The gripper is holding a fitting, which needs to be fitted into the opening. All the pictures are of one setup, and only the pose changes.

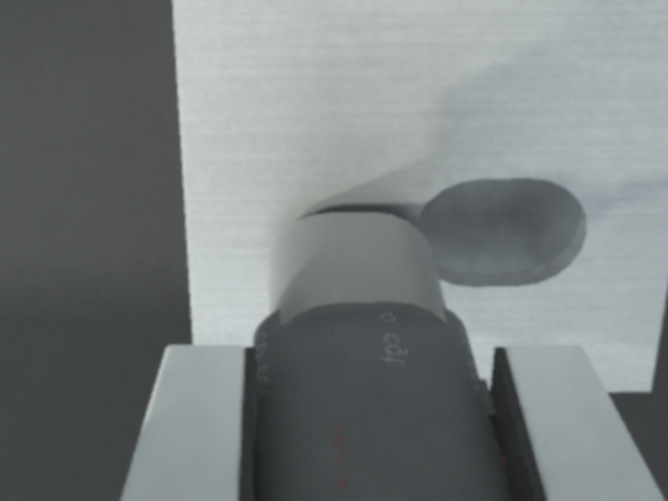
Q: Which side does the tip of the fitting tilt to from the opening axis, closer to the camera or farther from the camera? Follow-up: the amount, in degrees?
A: 0 degrees
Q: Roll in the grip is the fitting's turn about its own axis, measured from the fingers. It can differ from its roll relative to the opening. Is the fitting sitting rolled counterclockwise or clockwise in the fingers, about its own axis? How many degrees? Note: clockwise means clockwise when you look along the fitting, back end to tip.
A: 0 degrees
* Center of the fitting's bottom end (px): (349, 261)
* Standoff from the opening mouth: 1 mm

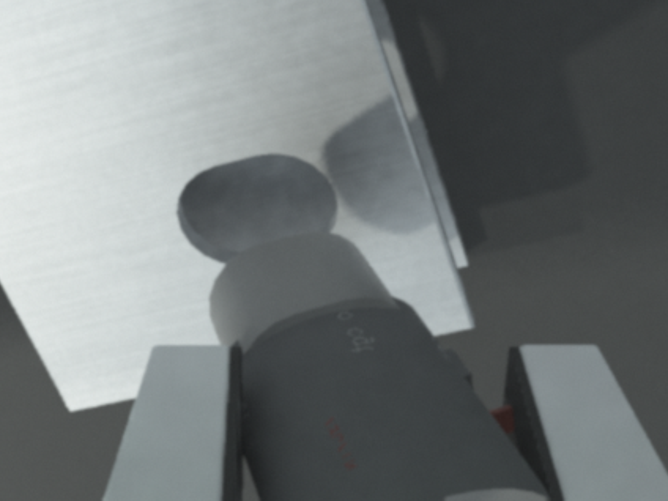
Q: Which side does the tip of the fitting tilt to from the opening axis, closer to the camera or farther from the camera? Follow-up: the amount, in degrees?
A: Farther, 12 degrees
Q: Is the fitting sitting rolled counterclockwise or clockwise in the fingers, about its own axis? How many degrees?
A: Counterclockwise, 9 degrees
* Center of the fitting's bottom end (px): (288, 289)
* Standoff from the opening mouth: 9 mm

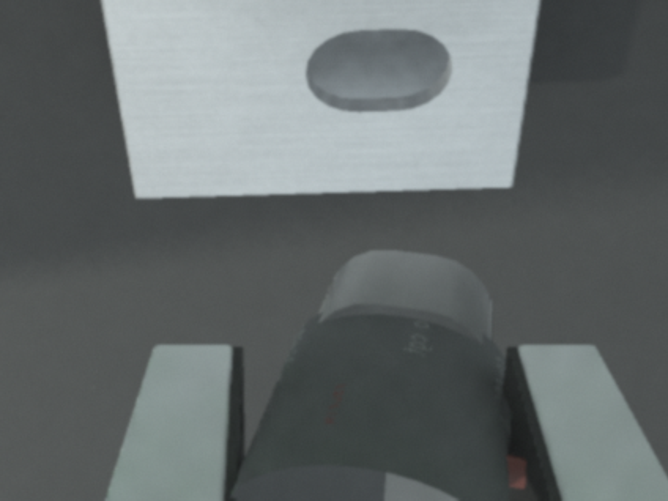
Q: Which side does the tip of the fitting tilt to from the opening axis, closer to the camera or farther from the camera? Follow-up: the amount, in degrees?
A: Farther, 31 degrees
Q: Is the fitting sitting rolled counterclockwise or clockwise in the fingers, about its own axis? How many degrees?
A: Clockwise, 3 degrees
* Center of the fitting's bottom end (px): (409, 307)
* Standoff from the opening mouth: 34 mm

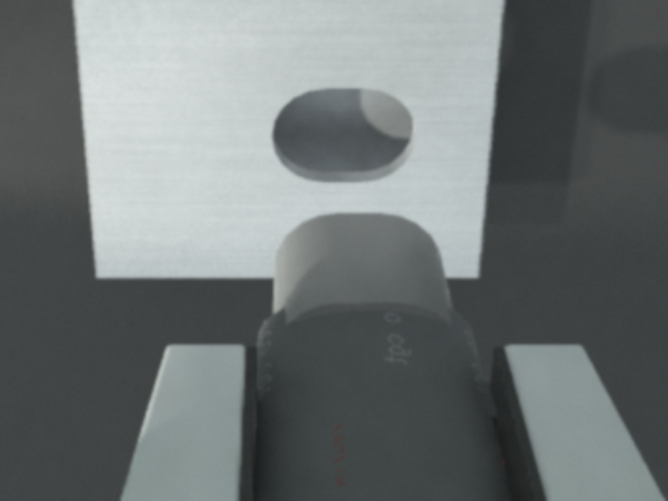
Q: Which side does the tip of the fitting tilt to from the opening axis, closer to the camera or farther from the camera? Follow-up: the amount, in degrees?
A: 0 degrees
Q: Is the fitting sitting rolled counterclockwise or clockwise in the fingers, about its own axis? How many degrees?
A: 0 degrees
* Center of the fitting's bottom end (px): (357, 261)
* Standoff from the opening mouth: 29 mm
